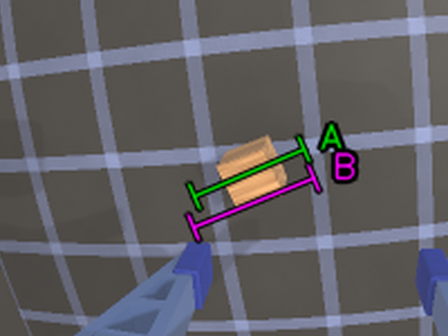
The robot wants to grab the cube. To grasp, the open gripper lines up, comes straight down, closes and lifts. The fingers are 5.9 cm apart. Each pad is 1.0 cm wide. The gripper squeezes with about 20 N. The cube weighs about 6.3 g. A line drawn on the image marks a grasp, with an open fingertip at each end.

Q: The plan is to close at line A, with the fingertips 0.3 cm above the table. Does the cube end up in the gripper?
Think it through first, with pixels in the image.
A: Open fingertips: [194, 196] and [304, 149]
Way in: clear.
The fingers overlap it by 1.9 cm from their tips.
Width at the pads: 2.1 cm
Once gripped, the pads press on it head-on.
Weight: about 6.3 g
Center of mass: [253, 172], 0.2 cm horizontally from the middle of where it's gripped
The pads can hold that.
Answer: Yes.
